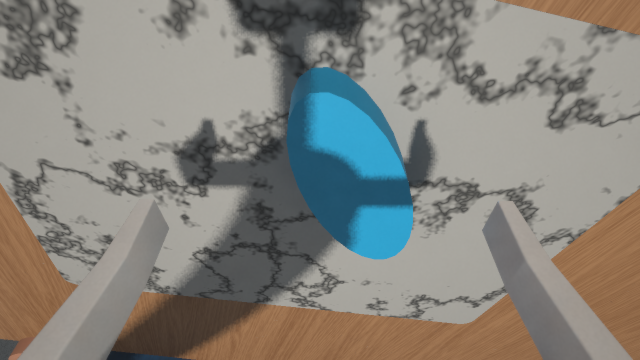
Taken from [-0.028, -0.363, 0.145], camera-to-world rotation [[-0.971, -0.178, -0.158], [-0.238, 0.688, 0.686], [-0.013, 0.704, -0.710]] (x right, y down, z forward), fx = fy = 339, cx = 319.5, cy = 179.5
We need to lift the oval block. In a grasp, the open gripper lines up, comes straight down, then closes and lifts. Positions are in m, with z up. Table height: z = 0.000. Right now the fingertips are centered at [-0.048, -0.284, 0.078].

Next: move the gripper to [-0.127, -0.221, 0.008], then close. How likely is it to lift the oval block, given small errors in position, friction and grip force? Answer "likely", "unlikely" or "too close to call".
unlikely

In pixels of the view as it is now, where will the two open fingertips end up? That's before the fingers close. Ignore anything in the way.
[342, 210] and [505, 211]

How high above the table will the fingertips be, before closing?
0.008 m

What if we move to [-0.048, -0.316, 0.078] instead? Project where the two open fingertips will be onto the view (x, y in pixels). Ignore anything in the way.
[151, 133] and [566, 135]

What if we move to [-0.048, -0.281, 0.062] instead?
[179, 184] and [466, 186]
